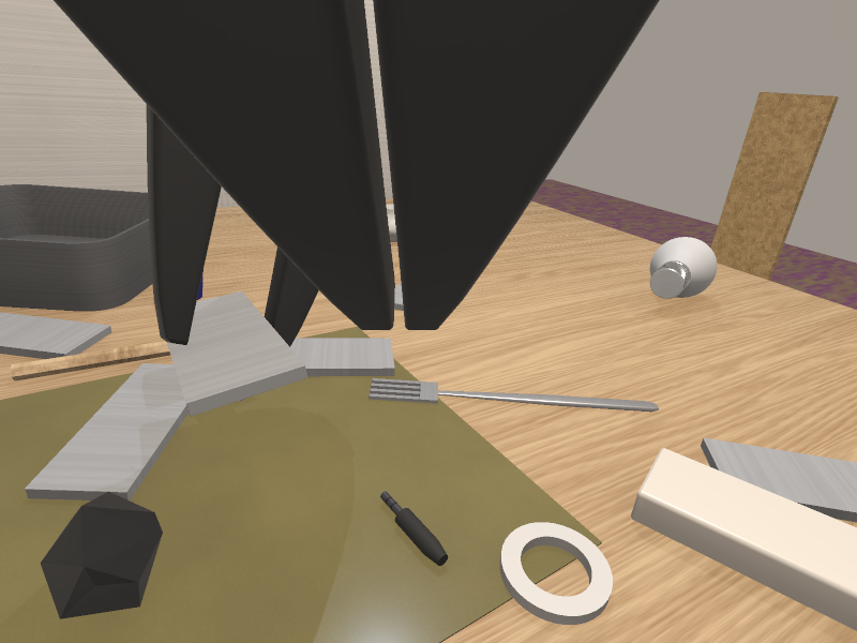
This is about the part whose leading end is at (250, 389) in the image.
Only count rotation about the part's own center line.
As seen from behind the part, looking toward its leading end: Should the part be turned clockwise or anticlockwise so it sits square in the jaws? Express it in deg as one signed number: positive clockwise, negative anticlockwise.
-28
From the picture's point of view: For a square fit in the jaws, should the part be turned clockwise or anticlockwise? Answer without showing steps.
Clockwise
